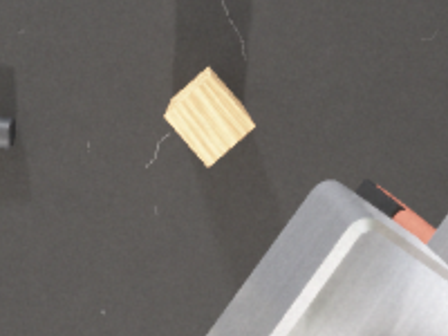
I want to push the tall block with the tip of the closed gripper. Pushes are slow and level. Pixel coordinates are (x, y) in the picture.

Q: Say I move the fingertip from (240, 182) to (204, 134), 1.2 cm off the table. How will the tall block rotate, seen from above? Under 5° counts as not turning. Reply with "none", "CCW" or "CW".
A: CW

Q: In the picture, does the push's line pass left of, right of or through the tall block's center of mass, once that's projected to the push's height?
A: Left of it

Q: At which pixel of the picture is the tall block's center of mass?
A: (208, 110)

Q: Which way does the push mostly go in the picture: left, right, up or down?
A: up
